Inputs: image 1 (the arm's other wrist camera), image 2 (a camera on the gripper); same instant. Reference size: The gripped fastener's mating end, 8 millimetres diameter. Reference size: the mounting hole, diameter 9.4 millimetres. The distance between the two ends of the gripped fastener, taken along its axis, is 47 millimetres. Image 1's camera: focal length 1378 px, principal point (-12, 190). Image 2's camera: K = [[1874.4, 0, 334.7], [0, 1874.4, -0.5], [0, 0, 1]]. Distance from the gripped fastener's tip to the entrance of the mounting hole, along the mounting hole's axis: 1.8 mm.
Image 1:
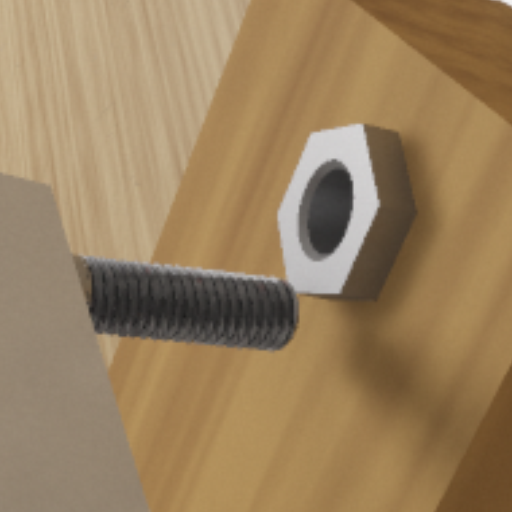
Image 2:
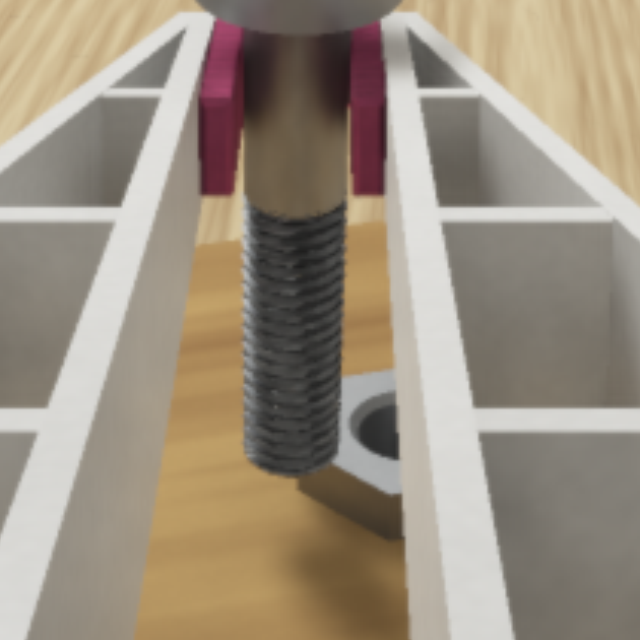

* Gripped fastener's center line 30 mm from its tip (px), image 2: (296, 123)
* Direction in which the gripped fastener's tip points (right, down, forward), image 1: [0.93, 0.12, 0.36]
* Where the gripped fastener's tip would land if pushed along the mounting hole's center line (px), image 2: (291, 467)
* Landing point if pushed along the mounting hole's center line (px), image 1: (294, 317)

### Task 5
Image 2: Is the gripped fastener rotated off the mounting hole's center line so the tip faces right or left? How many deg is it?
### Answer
Left, 1 degree

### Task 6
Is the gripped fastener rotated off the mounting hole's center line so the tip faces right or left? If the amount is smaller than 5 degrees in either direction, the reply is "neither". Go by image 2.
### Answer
neither

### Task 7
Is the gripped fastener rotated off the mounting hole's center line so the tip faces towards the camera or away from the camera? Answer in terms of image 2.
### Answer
Away

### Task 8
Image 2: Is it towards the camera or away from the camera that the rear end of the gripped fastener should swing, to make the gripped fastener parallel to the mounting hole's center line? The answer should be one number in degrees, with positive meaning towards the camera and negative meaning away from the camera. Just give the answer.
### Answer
-6
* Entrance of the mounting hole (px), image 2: (413, 424)
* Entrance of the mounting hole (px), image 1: (324, 210)
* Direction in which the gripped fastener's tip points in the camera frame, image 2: [-0.02, 0.90, 0.44]
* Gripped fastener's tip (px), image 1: (279, 315)
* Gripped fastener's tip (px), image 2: (291, 448)
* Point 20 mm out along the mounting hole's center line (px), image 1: (152, 174)
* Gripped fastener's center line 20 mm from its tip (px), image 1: (112, 297)

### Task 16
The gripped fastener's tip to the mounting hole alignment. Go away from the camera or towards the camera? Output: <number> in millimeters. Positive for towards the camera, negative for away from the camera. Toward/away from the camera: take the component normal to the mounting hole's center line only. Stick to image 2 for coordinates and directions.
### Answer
-7
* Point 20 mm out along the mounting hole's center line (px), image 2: (420, 210)
